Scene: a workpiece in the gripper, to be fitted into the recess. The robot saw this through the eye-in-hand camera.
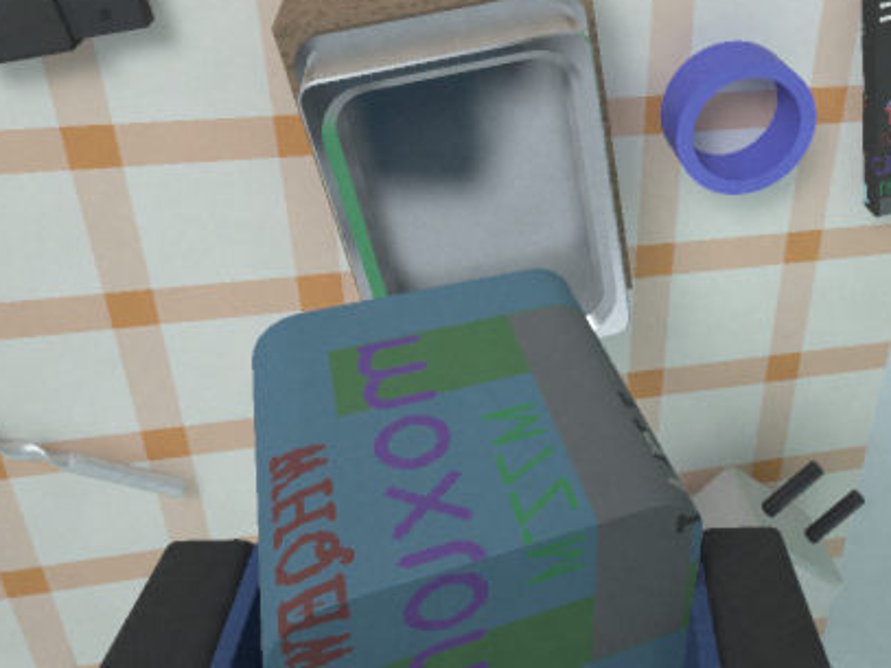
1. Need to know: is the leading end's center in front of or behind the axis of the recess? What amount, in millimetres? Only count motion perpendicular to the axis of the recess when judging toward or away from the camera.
6.7 mm behind
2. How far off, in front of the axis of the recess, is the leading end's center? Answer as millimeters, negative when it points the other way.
-6.7
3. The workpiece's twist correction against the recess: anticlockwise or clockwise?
The twist correction is anticlockwise.
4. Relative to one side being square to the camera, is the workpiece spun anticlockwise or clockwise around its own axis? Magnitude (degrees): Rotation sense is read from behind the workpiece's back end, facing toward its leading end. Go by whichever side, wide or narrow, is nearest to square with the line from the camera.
7° clockwise
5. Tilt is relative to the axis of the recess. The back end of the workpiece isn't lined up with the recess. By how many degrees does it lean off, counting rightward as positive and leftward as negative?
+9°
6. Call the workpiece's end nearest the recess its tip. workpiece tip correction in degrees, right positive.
9
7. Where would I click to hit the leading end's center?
[431, 456]
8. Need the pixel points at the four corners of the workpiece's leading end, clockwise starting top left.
[244, 322], [571, 259], [564, 552], [304, 634]
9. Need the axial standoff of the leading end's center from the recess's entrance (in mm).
41.8
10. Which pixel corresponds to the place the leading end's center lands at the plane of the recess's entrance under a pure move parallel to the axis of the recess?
[421, 265]
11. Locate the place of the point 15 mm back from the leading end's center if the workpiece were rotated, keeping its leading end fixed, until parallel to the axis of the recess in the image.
[436, 562]
